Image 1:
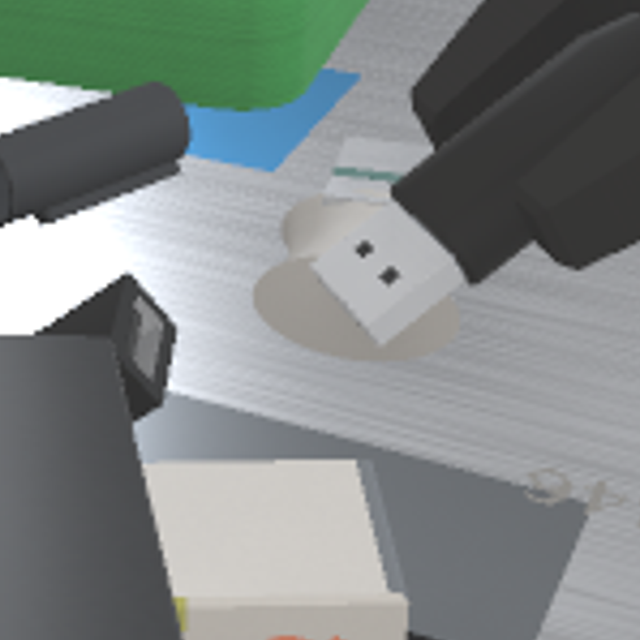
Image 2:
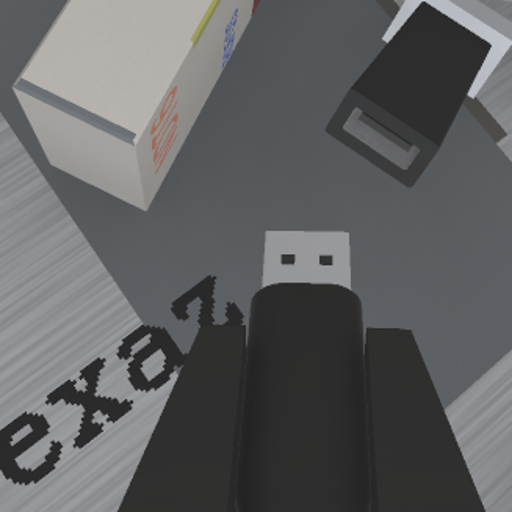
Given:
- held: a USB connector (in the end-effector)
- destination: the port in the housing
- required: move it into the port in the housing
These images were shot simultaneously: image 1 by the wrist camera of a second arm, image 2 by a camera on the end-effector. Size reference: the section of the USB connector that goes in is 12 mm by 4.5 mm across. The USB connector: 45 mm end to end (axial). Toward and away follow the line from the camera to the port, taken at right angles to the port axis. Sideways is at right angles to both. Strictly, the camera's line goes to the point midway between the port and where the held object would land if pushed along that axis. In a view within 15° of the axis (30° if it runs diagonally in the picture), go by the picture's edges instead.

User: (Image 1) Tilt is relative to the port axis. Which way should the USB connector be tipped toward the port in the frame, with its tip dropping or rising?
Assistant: rising
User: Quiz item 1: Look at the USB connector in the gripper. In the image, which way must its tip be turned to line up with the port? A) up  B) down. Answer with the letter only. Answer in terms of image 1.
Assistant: A
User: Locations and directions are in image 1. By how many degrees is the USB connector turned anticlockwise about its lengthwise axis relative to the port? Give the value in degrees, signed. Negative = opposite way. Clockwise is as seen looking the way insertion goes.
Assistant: +25
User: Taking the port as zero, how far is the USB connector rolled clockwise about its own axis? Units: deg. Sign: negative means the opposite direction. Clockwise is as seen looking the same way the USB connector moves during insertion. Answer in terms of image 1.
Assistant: -25
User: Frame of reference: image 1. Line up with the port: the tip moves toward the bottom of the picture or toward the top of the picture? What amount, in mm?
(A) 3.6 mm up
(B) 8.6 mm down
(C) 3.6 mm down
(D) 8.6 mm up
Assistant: D
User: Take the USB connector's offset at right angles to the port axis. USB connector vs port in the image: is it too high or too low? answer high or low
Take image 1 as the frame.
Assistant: low
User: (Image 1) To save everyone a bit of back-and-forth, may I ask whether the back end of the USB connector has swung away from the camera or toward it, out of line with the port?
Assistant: Away
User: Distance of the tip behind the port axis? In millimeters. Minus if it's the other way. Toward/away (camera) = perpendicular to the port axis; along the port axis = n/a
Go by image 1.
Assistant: +3.0
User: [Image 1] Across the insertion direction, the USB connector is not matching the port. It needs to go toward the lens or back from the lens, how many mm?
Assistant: Toward the lens, 3.0 mm.
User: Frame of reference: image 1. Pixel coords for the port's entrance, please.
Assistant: (144, 336)
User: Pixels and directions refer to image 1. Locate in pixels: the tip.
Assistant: (343, 306)
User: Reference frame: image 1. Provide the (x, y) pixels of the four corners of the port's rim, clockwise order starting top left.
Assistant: (137, 294), (163, 323), (151, 381), (124, 350)
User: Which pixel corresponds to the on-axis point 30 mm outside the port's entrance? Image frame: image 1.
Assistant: (363, 199)
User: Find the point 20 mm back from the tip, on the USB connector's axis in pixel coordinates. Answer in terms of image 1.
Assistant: (487, 192)
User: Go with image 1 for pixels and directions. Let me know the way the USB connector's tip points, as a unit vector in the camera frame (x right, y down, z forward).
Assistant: [-0.78, 0.62, 0.01]
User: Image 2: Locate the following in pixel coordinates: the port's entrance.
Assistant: (380, 138)
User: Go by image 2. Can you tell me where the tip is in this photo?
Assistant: (307, 241)
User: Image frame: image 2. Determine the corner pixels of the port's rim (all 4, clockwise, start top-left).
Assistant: (355, 106), (420, 149), (405, 171), (342, 128)
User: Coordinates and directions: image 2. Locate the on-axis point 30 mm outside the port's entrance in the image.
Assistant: (317, 234)
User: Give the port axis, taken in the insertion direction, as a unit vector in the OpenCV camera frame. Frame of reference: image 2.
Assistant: [0.36, -0.33, 0.87]
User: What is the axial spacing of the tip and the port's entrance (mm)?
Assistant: 20.8
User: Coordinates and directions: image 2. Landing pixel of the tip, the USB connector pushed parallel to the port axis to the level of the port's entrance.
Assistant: (350, 176)
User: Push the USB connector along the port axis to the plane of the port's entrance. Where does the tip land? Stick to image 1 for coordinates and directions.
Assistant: (193, 396)
